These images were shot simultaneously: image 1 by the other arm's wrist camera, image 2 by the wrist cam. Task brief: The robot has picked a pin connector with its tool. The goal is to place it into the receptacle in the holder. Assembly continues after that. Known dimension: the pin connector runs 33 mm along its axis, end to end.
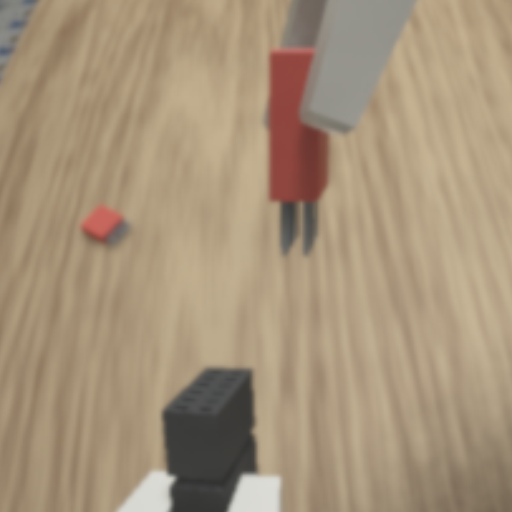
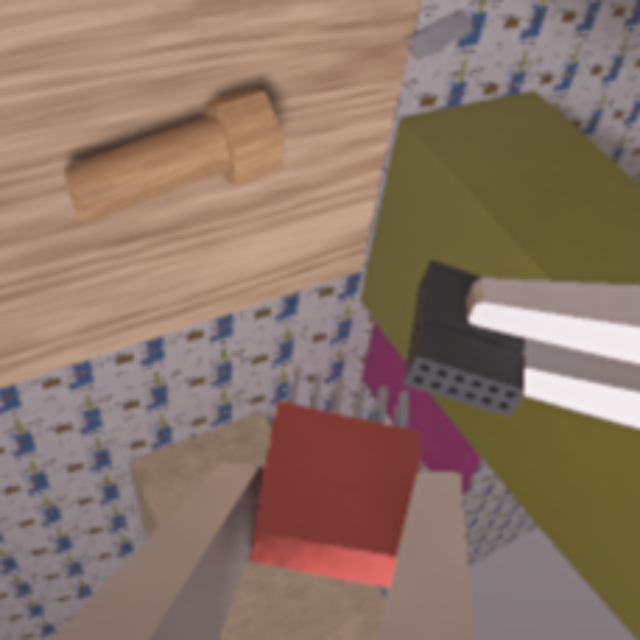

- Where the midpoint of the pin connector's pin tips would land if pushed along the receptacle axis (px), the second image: (365, 313)
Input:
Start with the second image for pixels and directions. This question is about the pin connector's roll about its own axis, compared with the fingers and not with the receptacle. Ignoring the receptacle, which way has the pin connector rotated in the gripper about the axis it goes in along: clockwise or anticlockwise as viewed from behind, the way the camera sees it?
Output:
clockwise
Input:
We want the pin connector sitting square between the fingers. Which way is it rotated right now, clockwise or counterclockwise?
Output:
Right now it's rotated clockwise, by 20°.
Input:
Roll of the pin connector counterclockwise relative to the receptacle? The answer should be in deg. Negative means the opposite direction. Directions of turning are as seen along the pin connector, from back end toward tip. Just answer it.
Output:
3
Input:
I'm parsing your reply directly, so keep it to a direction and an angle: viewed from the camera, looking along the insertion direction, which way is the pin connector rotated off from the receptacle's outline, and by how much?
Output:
counterclockwise 3°
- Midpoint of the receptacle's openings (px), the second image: (464, 387)
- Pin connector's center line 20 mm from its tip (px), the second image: (338, 488)
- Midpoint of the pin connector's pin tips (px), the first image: (300, 245)
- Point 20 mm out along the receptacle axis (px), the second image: (459, 469)
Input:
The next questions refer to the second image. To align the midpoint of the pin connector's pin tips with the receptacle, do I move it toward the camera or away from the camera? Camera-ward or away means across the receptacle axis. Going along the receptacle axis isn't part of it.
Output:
Away
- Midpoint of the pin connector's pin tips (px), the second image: (349, 389)
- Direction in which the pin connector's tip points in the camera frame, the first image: [-0.02, 0.98, 0.20]
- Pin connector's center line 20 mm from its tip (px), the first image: (301, 129)
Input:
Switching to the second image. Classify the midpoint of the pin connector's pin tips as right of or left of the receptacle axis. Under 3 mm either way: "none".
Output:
Left
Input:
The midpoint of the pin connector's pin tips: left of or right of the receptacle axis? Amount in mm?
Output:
19.9 mm left
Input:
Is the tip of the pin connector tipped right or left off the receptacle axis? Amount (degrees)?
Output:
4 degrees left
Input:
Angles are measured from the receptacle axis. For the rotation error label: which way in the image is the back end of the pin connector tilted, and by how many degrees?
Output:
Right, 4°
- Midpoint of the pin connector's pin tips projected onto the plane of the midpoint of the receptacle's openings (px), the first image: (302, 351)
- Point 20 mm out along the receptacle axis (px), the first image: (205, 256)
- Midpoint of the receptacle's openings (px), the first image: (210, 388)
